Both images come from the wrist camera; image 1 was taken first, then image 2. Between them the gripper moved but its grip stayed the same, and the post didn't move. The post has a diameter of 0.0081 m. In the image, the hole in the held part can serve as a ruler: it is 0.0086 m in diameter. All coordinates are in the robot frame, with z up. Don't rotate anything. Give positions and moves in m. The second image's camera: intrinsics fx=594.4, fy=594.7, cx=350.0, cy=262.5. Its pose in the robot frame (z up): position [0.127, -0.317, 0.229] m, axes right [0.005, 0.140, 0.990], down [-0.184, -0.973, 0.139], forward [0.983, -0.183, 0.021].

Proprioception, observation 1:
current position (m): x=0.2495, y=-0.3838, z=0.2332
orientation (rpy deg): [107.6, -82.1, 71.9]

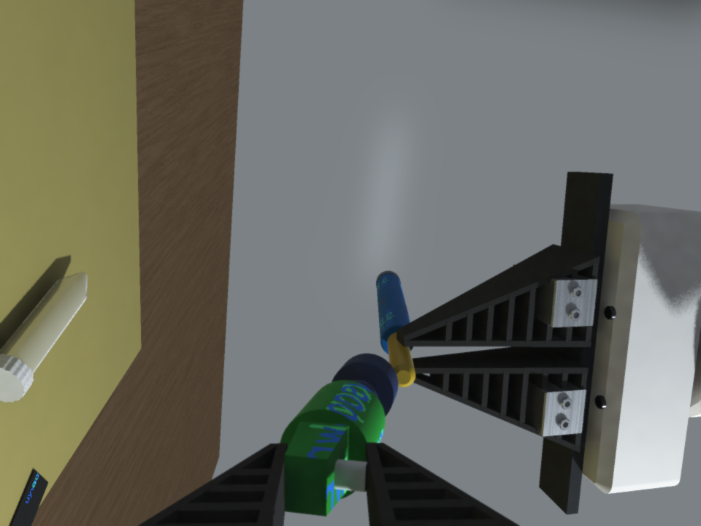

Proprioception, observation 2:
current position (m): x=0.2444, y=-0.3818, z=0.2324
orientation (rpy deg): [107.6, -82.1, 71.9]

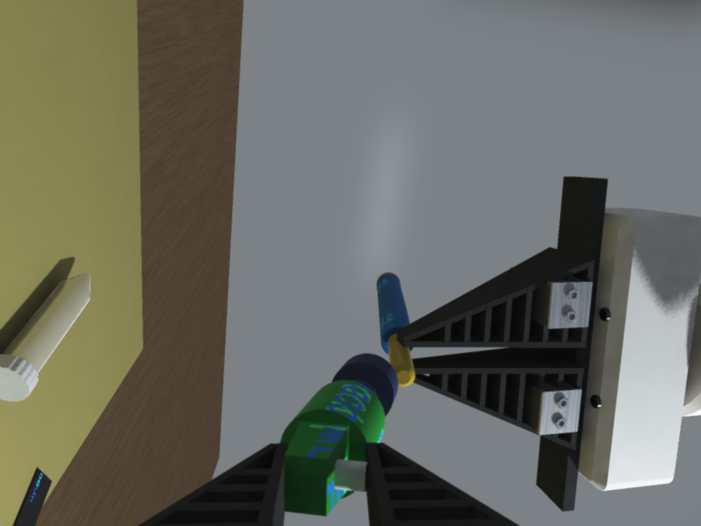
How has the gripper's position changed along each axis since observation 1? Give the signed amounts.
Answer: x=-0.0051, y=0.0020, z=-0.0008

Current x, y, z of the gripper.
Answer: x=0.2444, y=-0.3818, z=0.2324

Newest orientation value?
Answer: [107.6, -82.1, 71.9]

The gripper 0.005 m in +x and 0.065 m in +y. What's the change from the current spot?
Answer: x=0.0050, y=0.0650, z=0.0000
